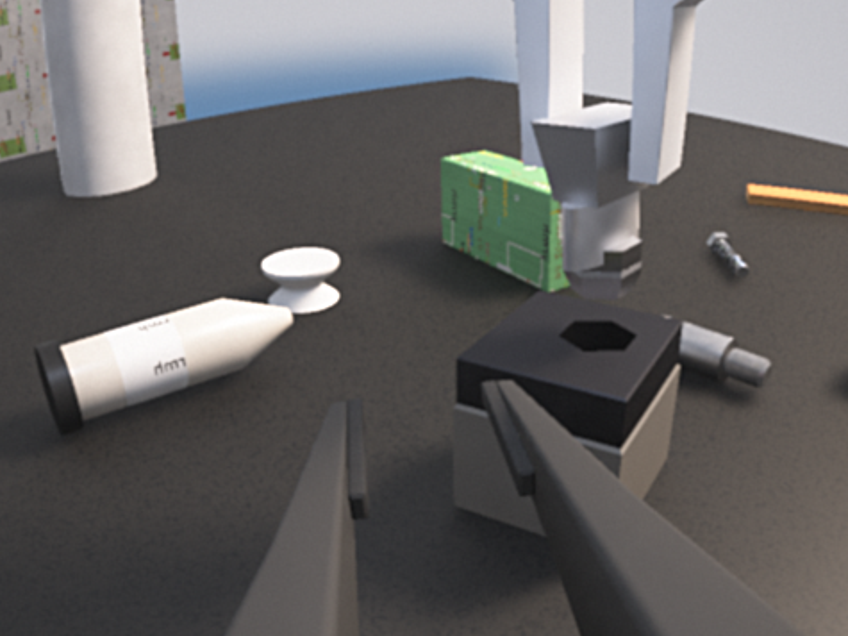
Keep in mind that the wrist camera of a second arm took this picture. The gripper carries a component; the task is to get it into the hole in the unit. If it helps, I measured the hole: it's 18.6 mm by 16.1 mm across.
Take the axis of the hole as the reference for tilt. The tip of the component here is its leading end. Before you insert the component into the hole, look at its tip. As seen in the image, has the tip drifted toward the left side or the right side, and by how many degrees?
The right side, 2 degrees

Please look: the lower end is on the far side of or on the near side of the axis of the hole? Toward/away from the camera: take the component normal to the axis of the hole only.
far side

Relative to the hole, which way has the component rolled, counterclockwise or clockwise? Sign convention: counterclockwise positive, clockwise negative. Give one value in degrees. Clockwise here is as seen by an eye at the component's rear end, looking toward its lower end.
-11
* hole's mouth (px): (598, 335)
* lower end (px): (601, 289)
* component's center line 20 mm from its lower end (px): (602, 204)
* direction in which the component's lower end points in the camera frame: [0.08, 0.91, 0.41]
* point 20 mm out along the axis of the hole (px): (603, 252)
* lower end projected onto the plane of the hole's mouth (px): (598, 331)
